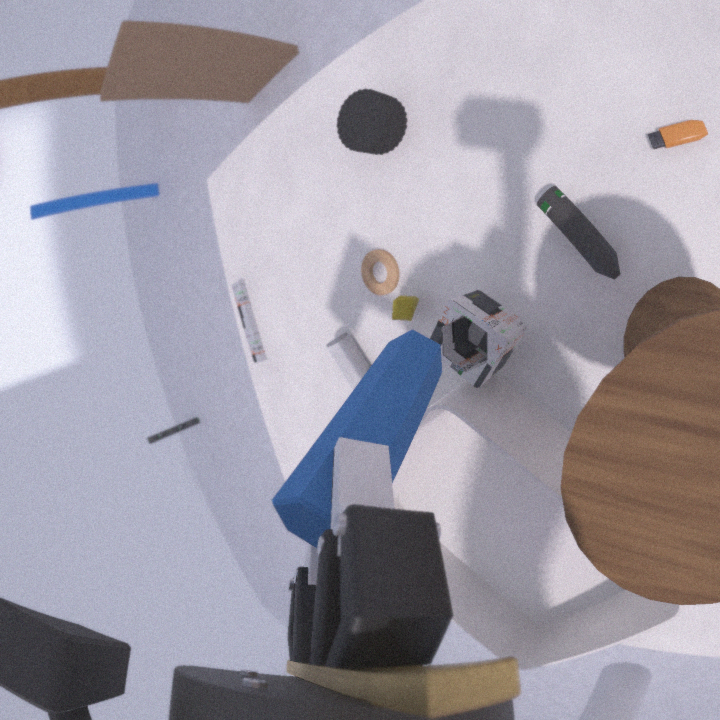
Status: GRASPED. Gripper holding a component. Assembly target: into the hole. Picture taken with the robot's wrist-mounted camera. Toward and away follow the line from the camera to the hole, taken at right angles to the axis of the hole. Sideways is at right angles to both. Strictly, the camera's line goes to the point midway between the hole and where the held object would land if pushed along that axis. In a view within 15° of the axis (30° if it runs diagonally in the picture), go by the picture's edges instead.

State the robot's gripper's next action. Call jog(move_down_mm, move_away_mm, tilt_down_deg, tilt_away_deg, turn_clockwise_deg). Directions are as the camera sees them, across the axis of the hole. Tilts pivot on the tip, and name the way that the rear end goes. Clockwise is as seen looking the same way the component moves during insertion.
jog(6.7, -3.8, -19, 9, -4)

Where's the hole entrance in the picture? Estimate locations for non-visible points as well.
[464, 344]

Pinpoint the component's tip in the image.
[416, 355]

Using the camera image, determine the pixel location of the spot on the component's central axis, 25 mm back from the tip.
[399, 385]

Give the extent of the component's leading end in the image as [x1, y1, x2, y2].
[392, 332, 440, 377]

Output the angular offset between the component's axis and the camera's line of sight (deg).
35.3

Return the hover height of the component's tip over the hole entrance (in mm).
35.5

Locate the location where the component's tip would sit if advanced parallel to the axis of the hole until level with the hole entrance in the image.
[453, 336]

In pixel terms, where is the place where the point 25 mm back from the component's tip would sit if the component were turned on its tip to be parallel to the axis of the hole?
[382, 373]

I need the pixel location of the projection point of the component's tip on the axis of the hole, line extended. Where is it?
[428, 365]

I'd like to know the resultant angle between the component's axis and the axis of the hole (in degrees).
20.9
